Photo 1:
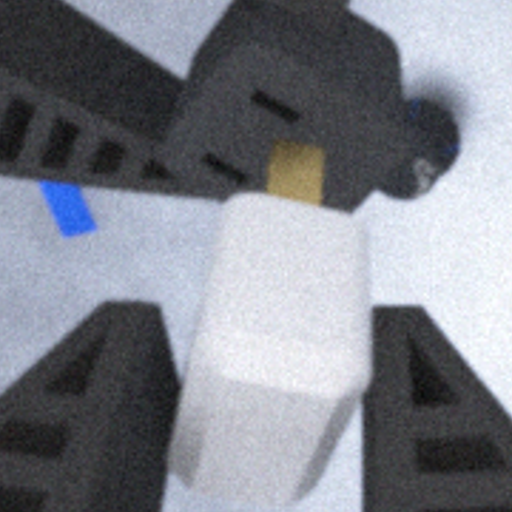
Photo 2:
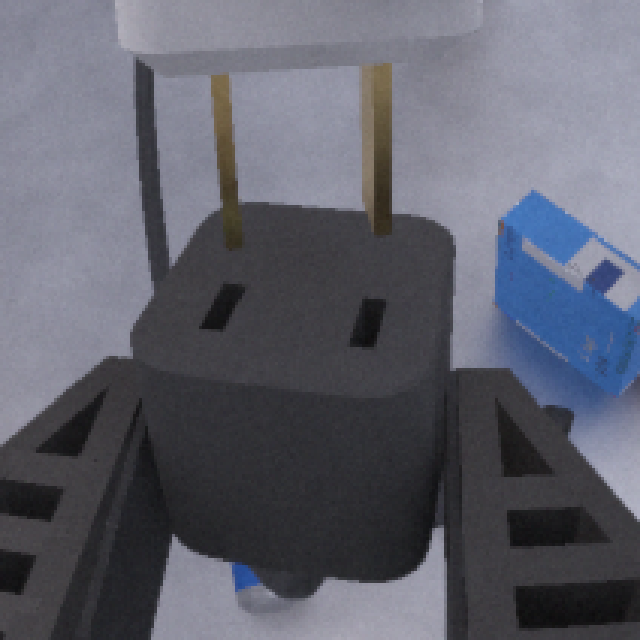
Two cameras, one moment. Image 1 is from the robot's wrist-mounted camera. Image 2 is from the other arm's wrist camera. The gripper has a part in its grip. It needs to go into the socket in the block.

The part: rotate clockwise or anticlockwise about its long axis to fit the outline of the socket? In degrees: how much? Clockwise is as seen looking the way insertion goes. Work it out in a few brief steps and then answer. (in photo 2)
Across its tip, its midline runs from (225, 233) to (385, 219)
Matched to the socket, that would run from (229, 219) to (385, 233)
So it's rolled about 20° anticlockwise
Answer: 20° clockwise

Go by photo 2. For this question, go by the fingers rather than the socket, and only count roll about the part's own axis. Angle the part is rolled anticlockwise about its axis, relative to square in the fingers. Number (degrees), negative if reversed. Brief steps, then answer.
Across its tip, its midline runs from (225, 233) to (385, 219)
Square in the fingers, that would run from (229, 245) to (377, 208)
So it's rolled about 17° clockwise
Answer: -17

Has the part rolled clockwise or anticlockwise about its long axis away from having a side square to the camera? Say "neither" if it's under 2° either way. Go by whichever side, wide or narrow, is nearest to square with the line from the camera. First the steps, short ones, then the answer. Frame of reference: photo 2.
Across its tip, its midline runs from (225, 233) to (385, 219)
Square to the camera, that would run from (225, 230) to (386, 223)
So it's rolled about 5° anticlockwise
Answer: anticlockwise

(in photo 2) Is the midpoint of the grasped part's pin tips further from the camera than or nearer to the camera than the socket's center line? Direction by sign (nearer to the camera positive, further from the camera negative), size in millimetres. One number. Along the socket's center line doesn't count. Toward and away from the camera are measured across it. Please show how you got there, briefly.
Photo 2: tip at (305, 227), socket at (294, 314)
Photo 1: tip at (286, 183), socket at (249, 139)
Let g be the gap along the axis, d the offset away from photo 2's camera, and s the offset to the right in photo 2
s ≈ 1.4 mm
In photo 2 it looks 7.7 mm out along the axis: 0.8 g + 0.59 d - 0.01 s = 7.7
In photo 1 it looks 5.8 mm across the axis (right is positive): 0.99 d - 0.12 s = 5.8
Solving: g = 5.2 mm, d = 6.0 mm
Answer: -6.0
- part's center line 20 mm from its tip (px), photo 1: (273, 295)
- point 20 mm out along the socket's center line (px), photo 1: (230, 241)
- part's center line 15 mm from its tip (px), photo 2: (298, 66)
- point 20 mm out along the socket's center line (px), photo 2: (281, 97)
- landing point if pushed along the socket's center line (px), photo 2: (308, 274)
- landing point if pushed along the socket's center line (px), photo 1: (289, 160)

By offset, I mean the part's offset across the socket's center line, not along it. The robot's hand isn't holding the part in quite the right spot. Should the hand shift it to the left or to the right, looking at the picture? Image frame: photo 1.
It should shift it to the left.

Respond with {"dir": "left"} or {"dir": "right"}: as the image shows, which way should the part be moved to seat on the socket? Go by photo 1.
{"dir": "left"}

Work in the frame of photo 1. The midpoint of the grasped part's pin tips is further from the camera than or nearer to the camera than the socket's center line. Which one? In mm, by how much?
2.4 mm further

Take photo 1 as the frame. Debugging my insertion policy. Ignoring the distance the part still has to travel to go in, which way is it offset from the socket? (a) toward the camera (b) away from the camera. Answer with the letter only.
b
